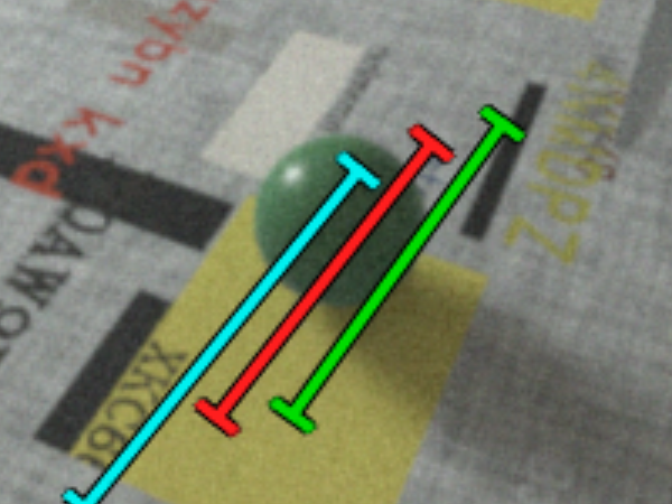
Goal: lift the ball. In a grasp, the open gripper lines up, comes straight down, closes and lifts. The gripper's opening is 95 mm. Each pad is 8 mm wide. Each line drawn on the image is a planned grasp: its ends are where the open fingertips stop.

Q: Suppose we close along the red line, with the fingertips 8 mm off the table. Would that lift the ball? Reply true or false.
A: true
